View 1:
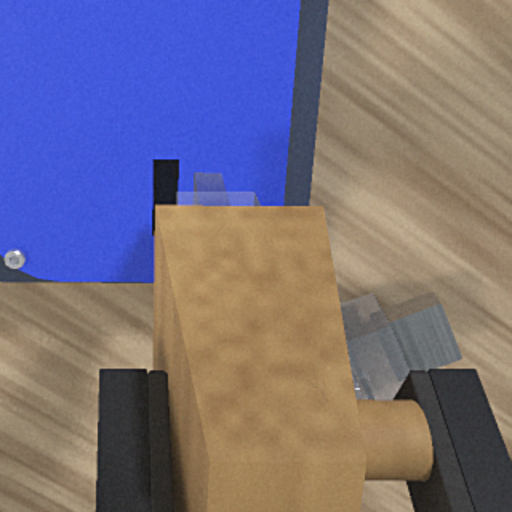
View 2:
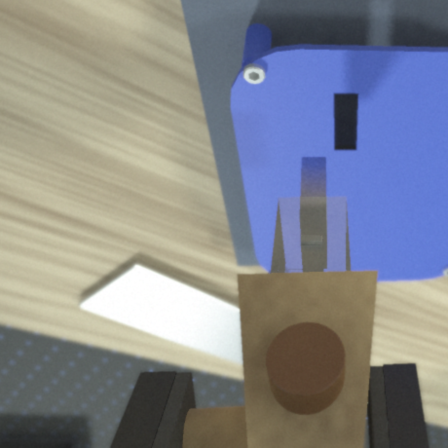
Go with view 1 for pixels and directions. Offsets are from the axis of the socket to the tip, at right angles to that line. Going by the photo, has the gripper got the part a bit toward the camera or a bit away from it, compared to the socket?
A bit toward the camera, 3.0 mm.
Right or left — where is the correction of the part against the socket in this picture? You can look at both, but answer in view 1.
Left
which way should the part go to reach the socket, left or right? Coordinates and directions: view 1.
left
